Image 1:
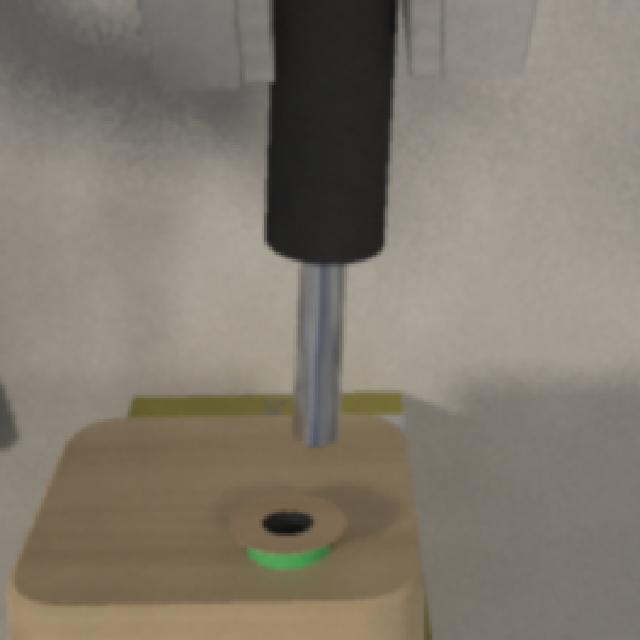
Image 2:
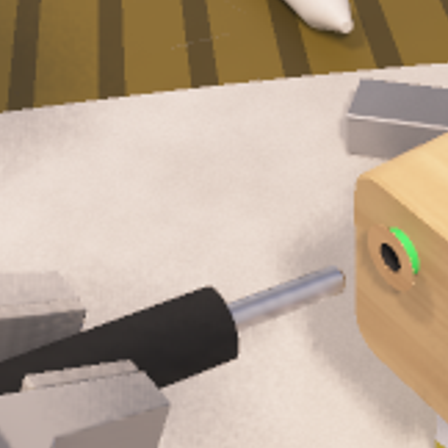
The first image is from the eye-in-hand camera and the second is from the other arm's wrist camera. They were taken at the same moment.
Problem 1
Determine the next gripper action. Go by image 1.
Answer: Tilt the held banana plug's rear end 4° left and 6° away from the camera, pivoting on its leading end. Shift the held banana plug 2.5 mm left and 1.6 mm towards the camera. Then slide it straight in.
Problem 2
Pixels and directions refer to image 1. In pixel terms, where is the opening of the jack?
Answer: (287, 523)
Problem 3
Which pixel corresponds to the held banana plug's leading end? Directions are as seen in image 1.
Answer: (315, 439)
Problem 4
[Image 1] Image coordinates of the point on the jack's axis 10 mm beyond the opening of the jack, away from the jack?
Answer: (284, 408)
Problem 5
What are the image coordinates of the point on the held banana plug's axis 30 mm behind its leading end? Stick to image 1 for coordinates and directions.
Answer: (331, 98)
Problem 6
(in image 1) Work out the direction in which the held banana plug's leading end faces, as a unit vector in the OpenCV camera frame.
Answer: [-0.04, 0.97, 0.22]
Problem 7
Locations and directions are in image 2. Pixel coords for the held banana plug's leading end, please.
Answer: (340, 277)
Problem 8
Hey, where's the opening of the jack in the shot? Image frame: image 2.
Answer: (390, 258)
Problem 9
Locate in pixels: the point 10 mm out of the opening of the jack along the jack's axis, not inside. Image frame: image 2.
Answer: (329, 290)
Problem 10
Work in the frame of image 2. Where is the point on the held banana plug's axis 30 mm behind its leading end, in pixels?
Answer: (134, 355)
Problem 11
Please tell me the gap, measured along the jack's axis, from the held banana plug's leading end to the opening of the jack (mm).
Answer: 6.5 mm
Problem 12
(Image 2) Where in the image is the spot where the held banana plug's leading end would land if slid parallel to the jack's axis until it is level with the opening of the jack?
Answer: (378, 257)
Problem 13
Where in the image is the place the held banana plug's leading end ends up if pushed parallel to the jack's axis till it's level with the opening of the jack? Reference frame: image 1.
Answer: (317, 512)
